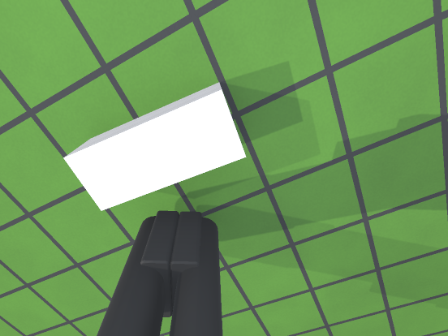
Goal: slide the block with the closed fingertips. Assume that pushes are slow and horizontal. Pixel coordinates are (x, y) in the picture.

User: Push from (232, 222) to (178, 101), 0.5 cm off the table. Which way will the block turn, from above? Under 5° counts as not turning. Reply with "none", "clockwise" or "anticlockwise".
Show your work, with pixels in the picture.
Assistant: In the picture, it goes mostly up.
The center of mass is at (159, 146). Projected to the push's height, it's at (162, 142).
The push's line passes right of the center of mass.
Pushing up, right of the center of mass, turns it counterclockwise.
Answer: anticlockwise
